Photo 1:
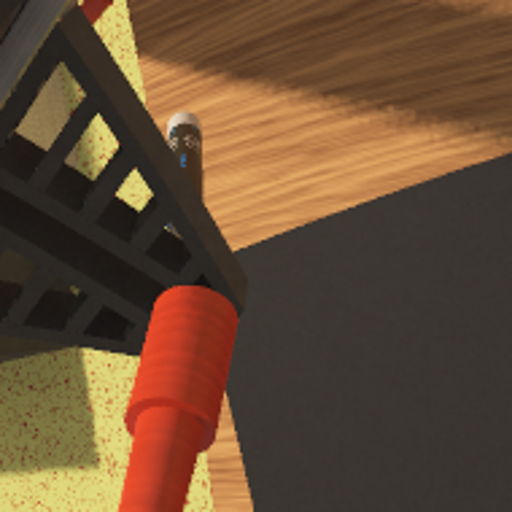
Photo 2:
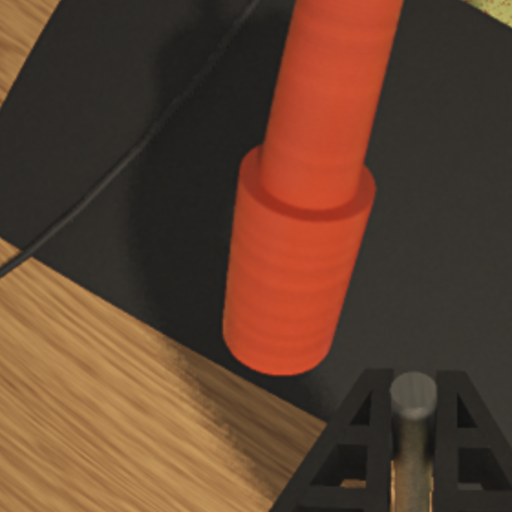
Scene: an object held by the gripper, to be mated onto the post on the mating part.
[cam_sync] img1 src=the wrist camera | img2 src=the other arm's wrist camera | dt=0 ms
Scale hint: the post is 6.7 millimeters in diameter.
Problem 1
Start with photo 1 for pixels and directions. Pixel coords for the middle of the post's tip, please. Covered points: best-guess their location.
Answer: (183, 333)
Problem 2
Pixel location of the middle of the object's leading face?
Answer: (196, 314)
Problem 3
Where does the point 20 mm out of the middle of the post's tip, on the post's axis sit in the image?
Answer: (181, 400)
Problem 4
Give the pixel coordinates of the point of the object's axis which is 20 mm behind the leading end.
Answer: (173, 414)
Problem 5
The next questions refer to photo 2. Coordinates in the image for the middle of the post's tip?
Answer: (413, 389)
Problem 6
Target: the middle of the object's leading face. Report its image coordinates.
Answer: (277, 332)
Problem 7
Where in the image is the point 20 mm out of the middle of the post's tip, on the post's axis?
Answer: (414, 292)
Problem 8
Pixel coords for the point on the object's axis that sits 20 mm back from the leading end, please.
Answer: (304, 197)
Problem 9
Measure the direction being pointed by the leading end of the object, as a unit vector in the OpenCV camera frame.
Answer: [-0.26, 0.64, 0.72]
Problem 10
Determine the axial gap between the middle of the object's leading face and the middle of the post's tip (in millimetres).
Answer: 21
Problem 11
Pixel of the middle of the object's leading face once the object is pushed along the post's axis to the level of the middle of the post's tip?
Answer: (300, 433)
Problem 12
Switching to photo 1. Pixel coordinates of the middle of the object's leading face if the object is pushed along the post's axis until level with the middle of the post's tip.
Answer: (195, 248)
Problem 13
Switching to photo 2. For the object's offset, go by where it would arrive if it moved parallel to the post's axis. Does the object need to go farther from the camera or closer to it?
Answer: Farther from the camera, by 6 mm.
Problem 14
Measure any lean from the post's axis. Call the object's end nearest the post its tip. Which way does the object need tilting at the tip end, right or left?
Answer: Right
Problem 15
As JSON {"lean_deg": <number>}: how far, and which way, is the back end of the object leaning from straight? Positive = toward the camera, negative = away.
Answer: {"lean_deg": 2.7}
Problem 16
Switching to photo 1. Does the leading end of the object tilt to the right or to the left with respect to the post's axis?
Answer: right
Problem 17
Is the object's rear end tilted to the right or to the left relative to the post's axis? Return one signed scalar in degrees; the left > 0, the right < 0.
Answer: 8.9
